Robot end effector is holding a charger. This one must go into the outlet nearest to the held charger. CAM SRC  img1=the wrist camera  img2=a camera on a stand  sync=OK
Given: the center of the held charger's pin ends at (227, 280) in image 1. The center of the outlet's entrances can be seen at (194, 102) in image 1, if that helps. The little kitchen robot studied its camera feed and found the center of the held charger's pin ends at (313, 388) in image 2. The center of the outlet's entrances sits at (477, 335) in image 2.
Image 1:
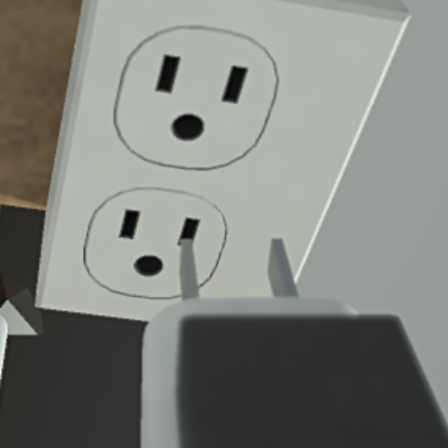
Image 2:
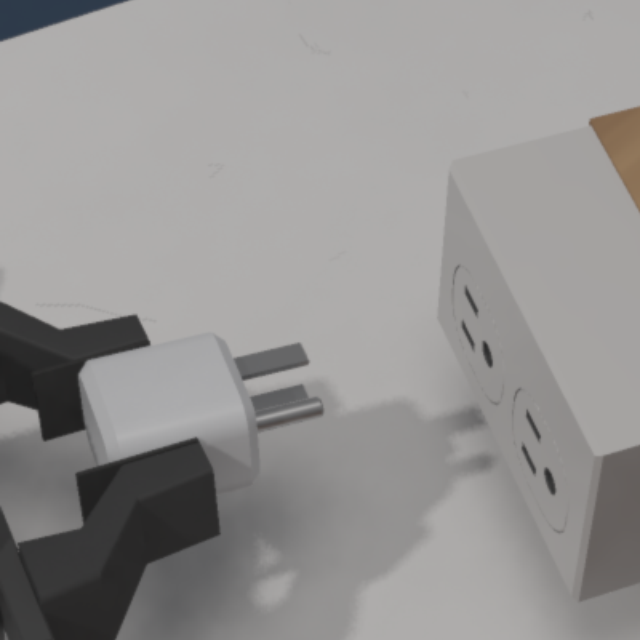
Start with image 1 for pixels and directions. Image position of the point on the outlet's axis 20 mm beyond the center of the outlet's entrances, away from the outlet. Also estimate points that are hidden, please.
(205, 168)

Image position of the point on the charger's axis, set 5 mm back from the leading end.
(231, 306)

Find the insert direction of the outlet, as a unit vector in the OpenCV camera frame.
[0.00, -0.53, 0.85]

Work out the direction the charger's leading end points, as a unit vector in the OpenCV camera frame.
[-0.01, -0.50, 0.87]

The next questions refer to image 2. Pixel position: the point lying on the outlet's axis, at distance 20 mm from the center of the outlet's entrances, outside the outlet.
(395, 357)

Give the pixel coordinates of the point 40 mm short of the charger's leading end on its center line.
(136, 432)

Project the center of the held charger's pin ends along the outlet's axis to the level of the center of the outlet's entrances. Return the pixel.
(484, 341)

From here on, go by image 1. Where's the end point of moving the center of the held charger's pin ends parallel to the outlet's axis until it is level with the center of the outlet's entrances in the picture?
(200, 120)

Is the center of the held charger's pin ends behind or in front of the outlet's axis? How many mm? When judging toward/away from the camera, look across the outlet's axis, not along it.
behind, 4.3 mm

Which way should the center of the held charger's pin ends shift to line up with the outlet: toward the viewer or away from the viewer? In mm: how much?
toward, 4.3 mm

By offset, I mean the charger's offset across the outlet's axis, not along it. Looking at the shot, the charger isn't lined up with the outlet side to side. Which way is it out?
Right

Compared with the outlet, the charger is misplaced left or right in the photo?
Right

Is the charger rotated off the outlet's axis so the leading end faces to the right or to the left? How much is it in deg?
left, 1°

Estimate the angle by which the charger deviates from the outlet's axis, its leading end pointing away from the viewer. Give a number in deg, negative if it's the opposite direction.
2

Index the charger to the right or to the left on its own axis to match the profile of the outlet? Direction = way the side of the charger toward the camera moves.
right
